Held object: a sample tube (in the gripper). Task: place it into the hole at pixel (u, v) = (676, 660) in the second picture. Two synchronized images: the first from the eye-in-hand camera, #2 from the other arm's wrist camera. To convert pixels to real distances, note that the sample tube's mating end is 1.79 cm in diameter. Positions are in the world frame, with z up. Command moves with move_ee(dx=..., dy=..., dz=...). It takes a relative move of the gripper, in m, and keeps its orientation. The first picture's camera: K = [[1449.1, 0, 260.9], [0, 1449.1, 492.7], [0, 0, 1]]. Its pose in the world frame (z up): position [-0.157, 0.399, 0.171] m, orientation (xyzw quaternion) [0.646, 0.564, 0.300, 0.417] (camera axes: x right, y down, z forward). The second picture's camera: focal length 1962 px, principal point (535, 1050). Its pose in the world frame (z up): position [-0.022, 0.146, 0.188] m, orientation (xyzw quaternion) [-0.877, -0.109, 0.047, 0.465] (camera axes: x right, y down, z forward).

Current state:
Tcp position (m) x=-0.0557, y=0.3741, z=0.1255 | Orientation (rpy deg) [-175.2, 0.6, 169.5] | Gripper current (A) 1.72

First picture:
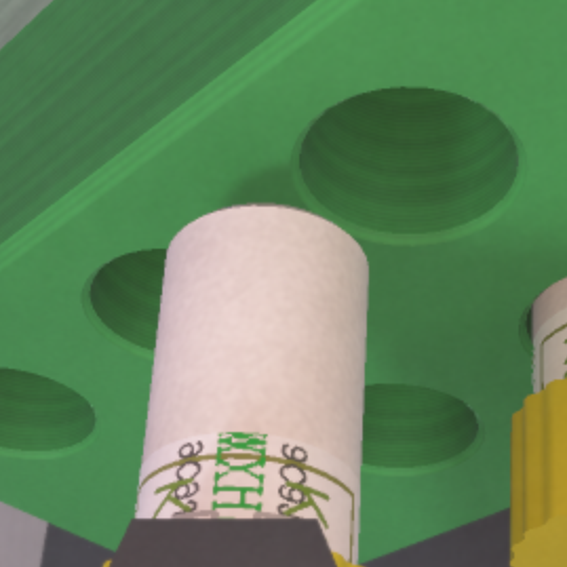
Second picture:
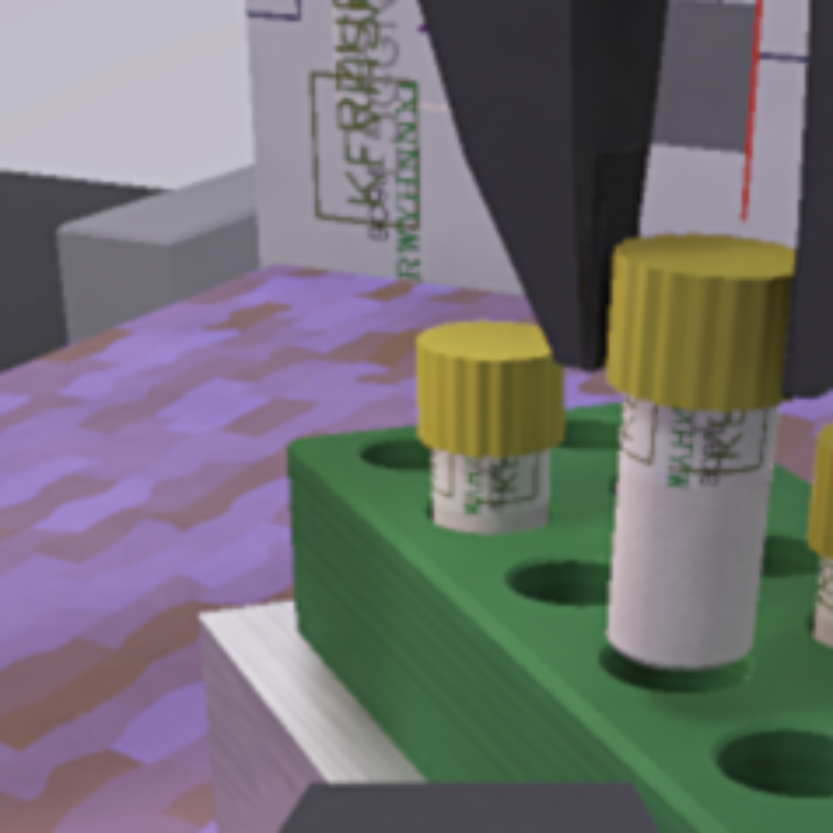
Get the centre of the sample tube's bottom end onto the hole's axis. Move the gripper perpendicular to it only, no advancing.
move_ee(dx=-0.0021, dy=0.0123, dz=0.0000)
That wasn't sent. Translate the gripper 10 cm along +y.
move_ee(dx=0.0000, dy=0.1000, dz=0.0000)
